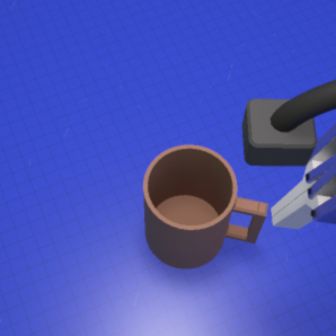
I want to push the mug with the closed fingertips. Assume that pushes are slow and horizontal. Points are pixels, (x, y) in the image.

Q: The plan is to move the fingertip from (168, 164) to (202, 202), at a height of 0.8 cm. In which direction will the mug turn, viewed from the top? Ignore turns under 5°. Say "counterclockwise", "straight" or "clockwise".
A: clockwise
